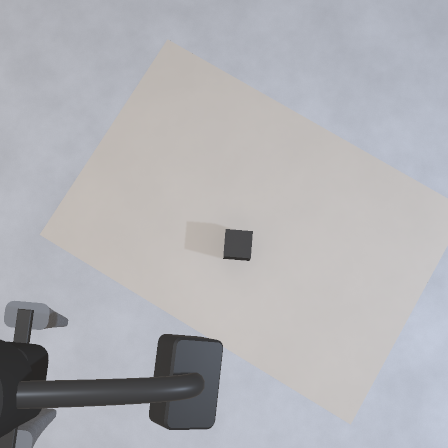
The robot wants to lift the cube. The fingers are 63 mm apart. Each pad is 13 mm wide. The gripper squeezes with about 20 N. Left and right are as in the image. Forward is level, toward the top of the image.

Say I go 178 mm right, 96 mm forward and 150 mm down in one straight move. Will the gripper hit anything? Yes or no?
Yes
